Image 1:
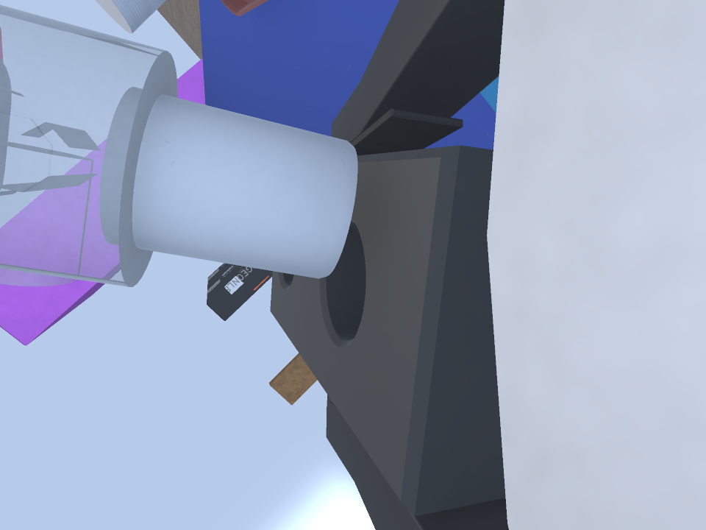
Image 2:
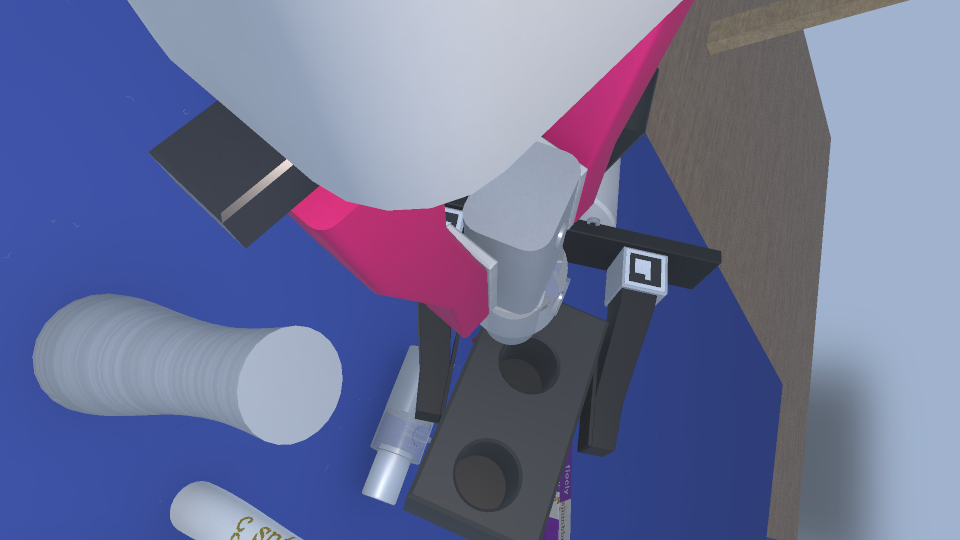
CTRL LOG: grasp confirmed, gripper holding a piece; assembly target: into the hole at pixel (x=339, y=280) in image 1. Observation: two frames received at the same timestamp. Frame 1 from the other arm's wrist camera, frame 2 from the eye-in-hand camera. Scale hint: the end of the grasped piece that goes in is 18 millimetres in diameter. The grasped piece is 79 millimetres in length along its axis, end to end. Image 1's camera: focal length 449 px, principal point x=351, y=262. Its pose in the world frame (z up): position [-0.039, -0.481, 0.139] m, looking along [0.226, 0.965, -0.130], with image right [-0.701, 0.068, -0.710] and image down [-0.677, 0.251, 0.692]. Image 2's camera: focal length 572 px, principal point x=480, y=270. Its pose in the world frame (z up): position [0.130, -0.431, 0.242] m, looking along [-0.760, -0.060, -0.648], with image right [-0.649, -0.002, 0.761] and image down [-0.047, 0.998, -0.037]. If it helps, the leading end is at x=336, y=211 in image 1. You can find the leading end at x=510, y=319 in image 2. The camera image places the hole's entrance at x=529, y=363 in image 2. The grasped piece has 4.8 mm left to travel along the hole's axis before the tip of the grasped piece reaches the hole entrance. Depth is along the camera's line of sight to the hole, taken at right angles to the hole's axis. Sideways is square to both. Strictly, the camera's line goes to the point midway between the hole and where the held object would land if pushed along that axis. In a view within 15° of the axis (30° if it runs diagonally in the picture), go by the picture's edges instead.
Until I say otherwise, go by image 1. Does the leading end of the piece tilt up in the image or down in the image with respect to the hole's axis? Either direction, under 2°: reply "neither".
down

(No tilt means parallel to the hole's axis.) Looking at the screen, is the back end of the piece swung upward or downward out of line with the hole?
upward

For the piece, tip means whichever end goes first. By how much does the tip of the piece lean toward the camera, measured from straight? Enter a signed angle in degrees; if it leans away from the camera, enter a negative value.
7°

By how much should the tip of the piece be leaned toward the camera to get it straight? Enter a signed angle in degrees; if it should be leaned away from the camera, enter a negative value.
-7°

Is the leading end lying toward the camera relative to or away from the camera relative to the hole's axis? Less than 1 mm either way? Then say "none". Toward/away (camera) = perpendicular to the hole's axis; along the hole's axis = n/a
toward

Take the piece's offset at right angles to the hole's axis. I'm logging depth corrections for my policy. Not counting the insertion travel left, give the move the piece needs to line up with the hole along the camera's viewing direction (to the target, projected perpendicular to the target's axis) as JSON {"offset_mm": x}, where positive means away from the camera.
{"offset_mm": 11}
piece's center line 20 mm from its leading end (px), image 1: x=174, y=177
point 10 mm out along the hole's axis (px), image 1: x=276, y=279
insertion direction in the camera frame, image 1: [0.93, 0.02, 0.37]
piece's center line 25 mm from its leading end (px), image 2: x=513, y=290
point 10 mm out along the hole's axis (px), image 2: x=536, y=352
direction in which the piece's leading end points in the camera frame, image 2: [0.02, 0.41, 0.91]
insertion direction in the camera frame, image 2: [-0.15, 0.48, 0.87]
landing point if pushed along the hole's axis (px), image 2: x=508, y=325
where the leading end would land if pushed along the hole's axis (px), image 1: x=370, y=213

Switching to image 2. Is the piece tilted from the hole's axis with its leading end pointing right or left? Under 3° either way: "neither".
right

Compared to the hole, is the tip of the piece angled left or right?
Right.
